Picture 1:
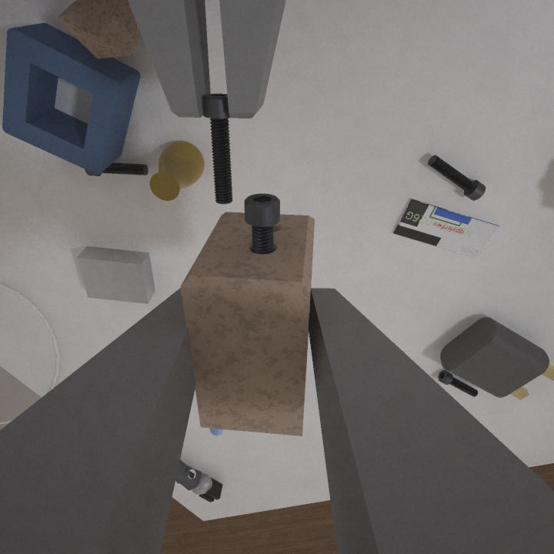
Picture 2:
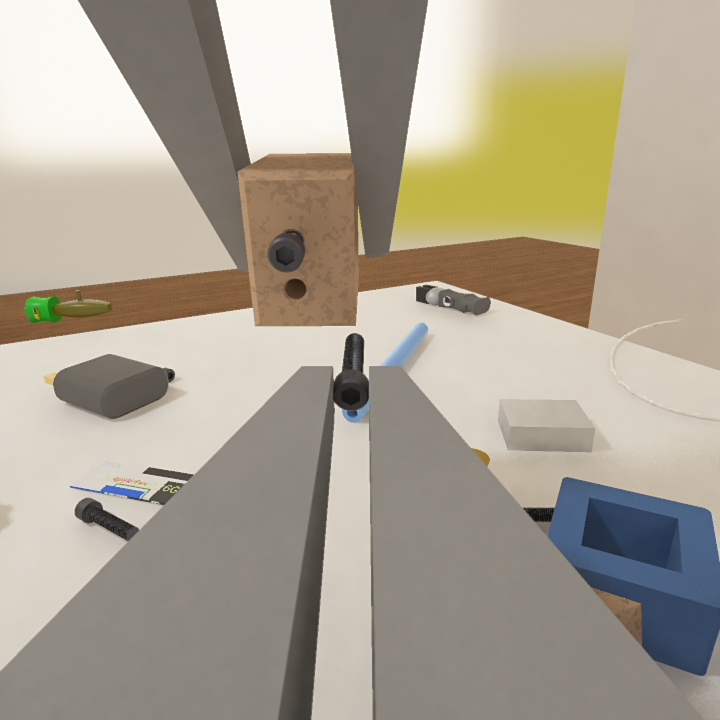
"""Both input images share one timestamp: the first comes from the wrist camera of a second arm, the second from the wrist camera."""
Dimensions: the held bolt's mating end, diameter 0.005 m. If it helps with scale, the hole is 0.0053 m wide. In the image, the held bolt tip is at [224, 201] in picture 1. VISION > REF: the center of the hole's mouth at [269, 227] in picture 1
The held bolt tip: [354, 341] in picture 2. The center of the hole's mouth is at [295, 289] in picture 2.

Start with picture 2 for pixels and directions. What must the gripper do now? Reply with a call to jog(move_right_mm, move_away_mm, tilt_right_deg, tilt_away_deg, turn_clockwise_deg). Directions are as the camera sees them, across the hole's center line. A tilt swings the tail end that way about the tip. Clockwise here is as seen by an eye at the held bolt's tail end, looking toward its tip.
jog(-17.1, -9.9, 0, 0, 0)
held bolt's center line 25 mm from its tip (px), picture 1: [218, 106]
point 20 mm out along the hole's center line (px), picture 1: [268, 146]
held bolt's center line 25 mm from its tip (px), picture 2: [351, 390]
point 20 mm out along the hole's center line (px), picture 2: [283, 320]
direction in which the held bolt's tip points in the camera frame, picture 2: [0.02, -0.46, 0.89]
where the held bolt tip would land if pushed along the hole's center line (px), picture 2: [355, 339]
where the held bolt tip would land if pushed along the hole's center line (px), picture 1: [224, 205]
